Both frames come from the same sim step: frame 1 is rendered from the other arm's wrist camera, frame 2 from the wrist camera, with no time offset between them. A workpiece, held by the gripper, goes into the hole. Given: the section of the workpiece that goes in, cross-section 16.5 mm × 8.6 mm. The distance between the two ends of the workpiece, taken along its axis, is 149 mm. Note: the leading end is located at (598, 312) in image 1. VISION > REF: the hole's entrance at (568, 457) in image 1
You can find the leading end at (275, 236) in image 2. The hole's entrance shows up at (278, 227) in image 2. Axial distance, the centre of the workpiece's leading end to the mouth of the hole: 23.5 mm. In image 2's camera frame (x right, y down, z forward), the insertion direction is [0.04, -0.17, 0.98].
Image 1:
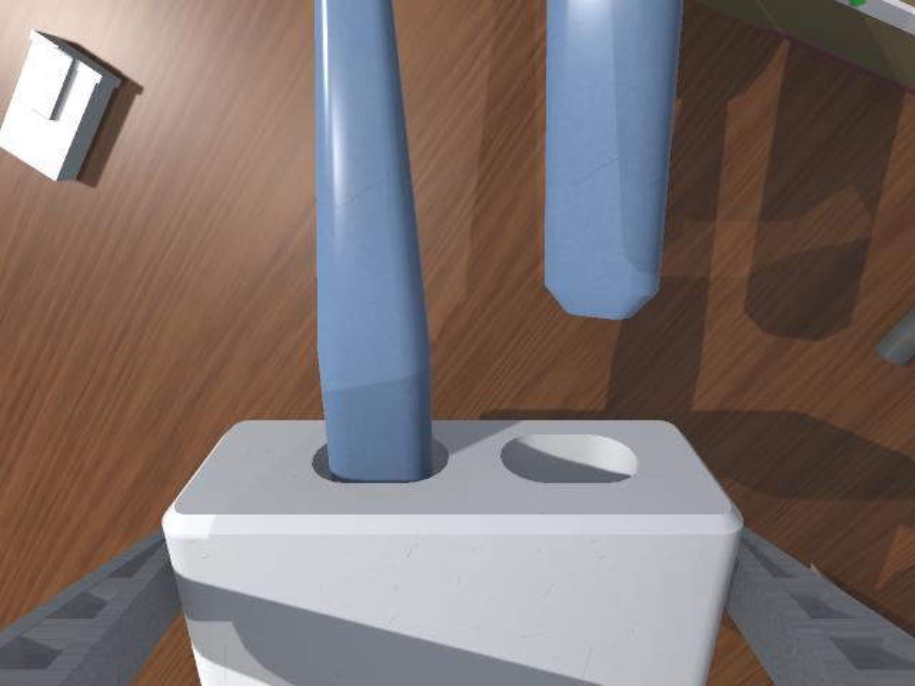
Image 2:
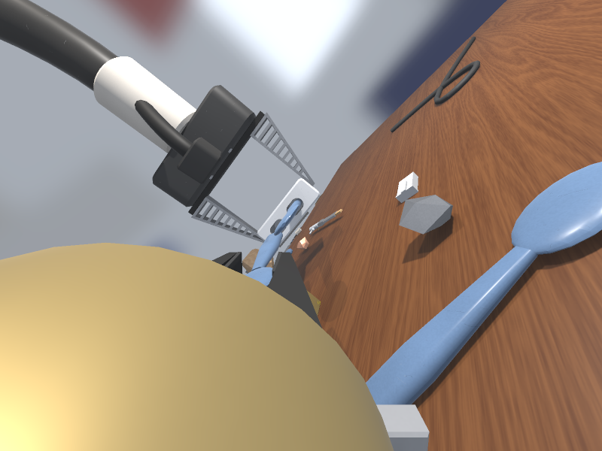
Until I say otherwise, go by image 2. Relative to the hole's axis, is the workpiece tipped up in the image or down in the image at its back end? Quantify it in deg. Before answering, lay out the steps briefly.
Leading end at (275, 236)
50 mm back along its center line: (269, 247)
If it were straight, that would be at (266, 249)
The difference has a component of 1.5 px up in the image
At about 1.17 px/mm, that's 1.5 / 1.17 = 1.3 mm
Its back end leans asin(1.3 / 50) = 1° that way, so its leading end points down in the image
=> Up, 1°

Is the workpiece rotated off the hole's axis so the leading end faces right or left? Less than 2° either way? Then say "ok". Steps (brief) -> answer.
Leading end at (275, 236)
50 mm back along its center line: (269, 247)
If it were straight, that would be at (266, 249)
The difference has a component of 2.6 px right
At about 1.2 px/mm, that's 2.6 / 1.2 = 2.2 mm
Its back end leans asin(2.2 / 50) = 3° that way, so its leading end points left
=> Left

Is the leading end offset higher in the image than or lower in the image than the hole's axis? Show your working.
Leading end at (275, 236), hole at (278, 227)
Gap along the axis ≈ 23.5 mm
Pushed straight in, it lands at (278, 231)
Its miss has a component of 3.7 px down in the image
Scale that way ≈ 0.88 px/mm
Offset = 3.7 / 0.88 = 4.2 mm
=> Lower

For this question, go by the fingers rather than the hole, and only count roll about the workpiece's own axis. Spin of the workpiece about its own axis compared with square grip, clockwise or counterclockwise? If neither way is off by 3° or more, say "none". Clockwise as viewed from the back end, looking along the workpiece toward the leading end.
Counterclockwise

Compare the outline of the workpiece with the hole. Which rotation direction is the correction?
Counterclockwise

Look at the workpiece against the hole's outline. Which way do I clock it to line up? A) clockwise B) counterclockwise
B

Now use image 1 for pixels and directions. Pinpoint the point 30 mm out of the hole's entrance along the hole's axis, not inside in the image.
(584, 273)

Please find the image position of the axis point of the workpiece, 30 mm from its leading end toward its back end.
(608, 91)

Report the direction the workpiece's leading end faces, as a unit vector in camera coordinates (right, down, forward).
[0.05, 0.93, 0.35]

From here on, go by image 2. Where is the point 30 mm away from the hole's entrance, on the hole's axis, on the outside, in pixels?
(274, 233)

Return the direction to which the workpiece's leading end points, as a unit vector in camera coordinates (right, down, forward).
[0.00, -0.15, 0.99]

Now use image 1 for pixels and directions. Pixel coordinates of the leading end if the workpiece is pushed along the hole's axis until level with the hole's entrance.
(585, 447)

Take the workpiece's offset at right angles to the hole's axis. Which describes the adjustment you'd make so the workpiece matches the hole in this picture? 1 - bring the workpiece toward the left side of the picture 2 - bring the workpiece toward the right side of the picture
1

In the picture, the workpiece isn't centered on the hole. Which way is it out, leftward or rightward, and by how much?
Rightward, 2.5 mm

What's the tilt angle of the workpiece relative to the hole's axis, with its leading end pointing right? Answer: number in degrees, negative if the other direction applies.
3

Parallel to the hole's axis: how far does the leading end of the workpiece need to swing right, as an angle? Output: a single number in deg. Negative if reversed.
-3
